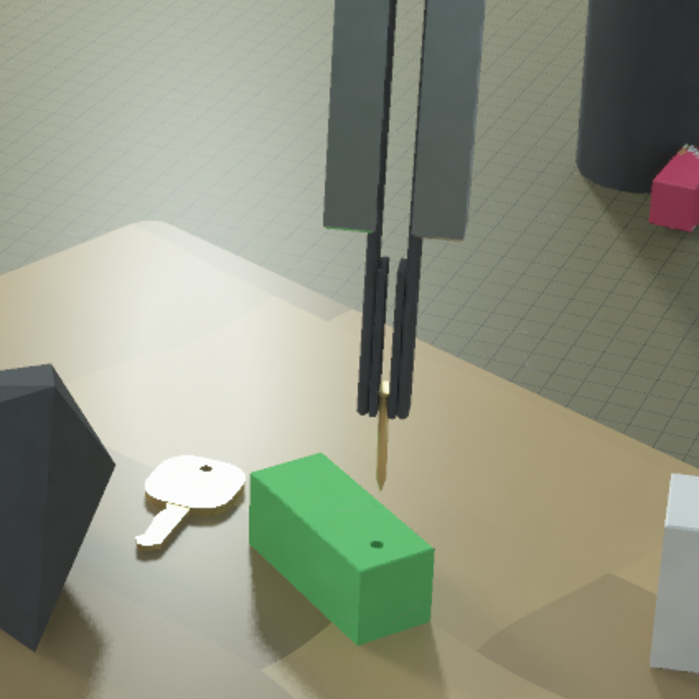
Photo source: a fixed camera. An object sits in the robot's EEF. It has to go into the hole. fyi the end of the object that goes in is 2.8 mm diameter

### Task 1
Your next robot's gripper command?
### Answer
It's lined up and straight, so guide it straight in.
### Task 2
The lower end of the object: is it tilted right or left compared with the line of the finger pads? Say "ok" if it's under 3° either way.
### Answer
ok
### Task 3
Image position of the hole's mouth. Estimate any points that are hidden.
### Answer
(377, 544)
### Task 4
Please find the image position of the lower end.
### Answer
(380, 491)
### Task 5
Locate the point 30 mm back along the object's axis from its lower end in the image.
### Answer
(384, 393)
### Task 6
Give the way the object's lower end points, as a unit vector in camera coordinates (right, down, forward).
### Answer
[-0.02, 0.88, 0.47]
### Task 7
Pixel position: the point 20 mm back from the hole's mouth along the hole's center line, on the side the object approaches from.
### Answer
(380, 481)
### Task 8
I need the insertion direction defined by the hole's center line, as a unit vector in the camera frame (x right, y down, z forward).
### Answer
[-0.03, 0.88, 0.47]
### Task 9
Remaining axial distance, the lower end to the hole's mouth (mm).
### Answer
17 mm
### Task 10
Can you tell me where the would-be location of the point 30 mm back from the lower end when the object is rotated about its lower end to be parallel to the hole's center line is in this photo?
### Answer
(385, 393)
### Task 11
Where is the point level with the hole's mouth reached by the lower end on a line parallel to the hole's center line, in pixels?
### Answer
(378, 545)
